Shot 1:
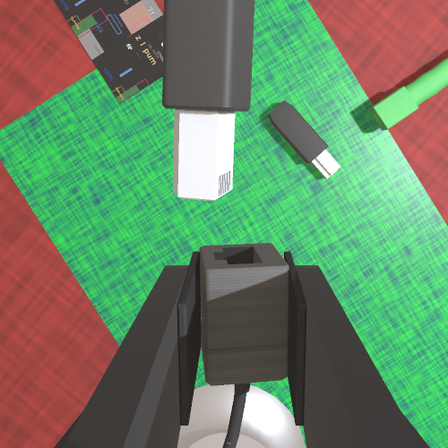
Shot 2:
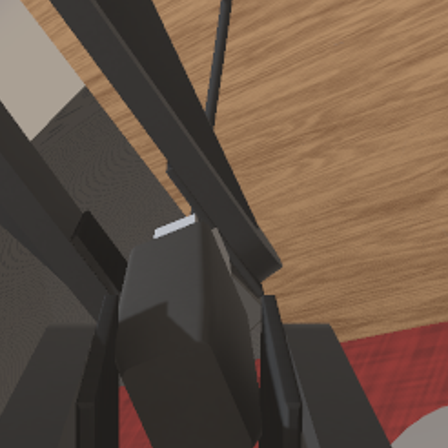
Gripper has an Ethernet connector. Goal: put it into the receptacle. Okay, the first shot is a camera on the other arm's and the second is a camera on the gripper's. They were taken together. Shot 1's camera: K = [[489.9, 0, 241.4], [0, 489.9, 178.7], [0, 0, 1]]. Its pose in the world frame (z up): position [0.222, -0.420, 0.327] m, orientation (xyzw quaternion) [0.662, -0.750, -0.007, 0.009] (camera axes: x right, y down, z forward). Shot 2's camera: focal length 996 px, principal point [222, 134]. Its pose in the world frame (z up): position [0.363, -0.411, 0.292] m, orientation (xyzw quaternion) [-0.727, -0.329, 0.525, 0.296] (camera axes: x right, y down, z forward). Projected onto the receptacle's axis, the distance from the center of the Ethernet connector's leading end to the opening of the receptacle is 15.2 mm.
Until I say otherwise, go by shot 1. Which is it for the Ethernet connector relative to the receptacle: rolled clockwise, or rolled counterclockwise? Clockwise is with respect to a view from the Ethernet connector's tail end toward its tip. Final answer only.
Clockwise
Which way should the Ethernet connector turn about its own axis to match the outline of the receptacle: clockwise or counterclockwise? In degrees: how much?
21 deg counterclockwise
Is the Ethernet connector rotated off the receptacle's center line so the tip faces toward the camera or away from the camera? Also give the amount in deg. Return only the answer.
0 deg
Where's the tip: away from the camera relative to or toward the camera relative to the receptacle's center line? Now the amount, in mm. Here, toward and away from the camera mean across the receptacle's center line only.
13 mm toward
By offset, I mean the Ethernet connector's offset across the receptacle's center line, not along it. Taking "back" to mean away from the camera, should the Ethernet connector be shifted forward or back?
back
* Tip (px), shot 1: [206, 194]
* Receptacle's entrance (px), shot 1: [241, 254]
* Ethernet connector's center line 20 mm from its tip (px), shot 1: [209, 81]
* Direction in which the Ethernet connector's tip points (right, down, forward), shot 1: [-0.04, 0.99, 0.15]
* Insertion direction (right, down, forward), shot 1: [0.01, 0.99, 0.14]
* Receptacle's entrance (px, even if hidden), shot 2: [200, 311]
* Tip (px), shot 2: [189, 254]
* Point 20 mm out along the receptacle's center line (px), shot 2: [207, 353]
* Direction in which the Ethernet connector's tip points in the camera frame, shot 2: [-0.03, -0.17, 0.99]
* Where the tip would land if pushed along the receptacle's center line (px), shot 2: [186, 231]
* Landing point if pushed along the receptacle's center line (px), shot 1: [207, 275]
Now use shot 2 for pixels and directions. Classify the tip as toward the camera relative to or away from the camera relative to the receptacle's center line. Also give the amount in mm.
14 mm toward
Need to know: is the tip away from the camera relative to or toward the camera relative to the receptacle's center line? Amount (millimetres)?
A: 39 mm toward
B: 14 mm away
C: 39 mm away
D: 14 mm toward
D
